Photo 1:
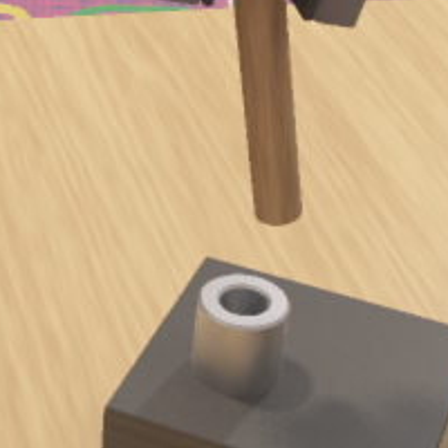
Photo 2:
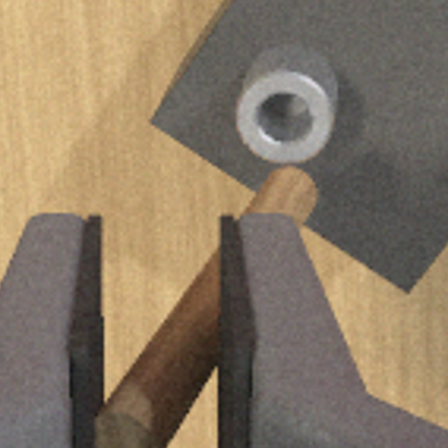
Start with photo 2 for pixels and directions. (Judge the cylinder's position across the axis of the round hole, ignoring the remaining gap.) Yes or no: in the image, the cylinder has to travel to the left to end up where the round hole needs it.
Yes

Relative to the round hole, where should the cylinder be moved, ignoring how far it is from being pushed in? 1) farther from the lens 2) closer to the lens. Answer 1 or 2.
2

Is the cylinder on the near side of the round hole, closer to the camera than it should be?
No

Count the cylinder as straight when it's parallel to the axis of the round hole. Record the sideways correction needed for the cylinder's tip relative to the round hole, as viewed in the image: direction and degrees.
Left, 11°

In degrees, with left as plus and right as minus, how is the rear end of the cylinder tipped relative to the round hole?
+11°

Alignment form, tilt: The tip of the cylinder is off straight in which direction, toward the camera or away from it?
The tip is off straight by 3° toward the camera.

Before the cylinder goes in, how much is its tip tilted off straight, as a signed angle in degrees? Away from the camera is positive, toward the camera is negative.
-3°
